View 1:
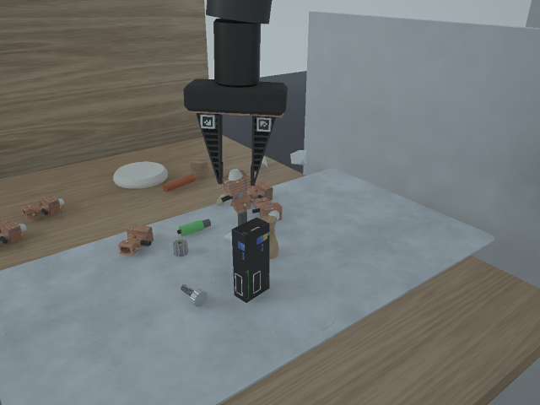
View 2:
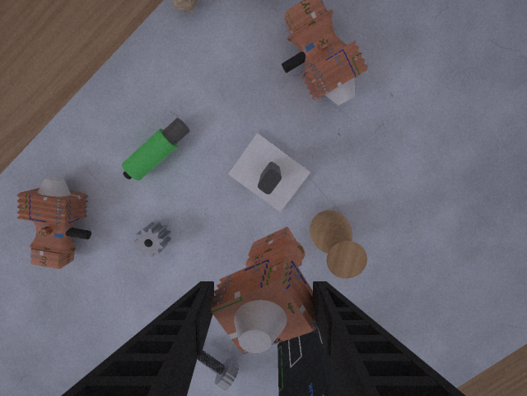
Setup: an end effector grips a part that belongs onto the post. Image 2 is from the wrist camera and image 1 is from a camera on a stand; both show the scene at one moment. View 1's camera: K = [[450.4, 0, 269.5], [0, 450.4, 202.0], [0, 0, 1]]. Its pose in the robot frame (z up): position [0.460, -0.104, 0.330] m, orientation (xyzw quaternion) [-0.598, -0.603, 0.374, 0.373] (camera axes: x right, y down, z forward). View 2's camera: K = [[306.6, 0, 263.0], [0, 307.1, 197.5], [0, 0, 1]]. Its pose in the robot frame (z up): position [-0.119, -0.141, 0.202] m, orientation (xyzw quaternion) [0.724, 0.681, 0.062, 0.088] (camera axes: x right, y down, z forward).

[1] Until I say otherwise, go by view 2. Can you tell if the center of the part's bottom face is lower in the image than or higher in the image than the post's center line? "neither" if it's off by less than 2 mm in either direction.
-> lower
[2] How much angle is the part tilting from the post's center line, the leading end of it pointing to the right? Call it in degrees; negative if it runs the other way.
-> 8
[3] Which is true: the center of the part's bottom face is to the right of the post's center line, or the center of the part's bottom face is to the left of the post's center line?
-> right
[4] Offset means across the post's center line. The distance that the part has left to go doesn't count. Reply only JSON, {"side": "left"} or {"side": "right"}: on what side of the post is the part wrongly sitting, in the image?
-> {"side": "right"}
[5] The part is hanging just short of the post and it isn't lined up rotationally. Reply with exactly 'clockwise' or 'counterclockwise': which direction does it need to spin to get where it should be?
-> counterclockwise
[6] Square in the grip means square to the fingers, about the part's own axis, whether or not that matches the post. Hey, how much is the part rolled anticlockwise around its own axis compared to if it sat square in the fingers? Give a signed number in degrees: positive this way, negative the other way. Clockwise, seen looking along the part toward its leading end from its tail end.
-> 31
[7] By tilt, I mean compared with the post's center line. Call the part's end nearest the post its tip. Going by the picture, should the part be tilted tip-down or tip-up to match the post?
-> tip-down
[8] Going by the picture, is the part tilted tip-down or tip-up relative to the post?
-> tip-up
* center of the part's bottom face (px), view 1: (242, 208)
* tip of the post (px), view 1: (242, 211)
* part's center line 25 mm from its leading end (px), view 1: (238, 192)
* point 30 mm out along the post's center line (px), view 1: (241, 192)
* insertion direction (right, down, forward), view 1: [0.00, 0.90, 0.44]
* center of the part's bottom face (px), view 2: (277, 247)
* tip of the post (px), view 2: (269, 181)
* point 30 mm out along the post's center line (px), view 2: (268, 193)
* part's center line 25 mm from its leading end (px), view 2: (270, 278)
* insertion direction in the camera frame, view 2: [0.03, -0.21, 0.98]
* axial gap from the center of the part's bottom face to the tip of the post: 20 mm
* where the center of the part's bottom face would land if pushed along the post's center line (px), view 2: (277, 233)
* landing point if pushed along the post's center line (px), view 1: (242, 221)
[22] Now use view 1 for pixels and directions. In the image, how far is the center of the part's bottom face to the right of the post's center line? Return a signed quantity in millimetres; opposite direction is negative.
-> 0
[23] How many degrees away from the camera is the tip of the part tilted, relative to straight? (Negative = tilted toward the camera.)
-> 8°
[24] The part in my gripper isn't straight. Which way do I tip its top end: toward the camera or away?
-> Away from the camera.
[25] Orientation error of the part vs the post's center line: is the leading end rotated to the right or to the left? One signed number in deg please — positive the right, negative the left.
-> 9
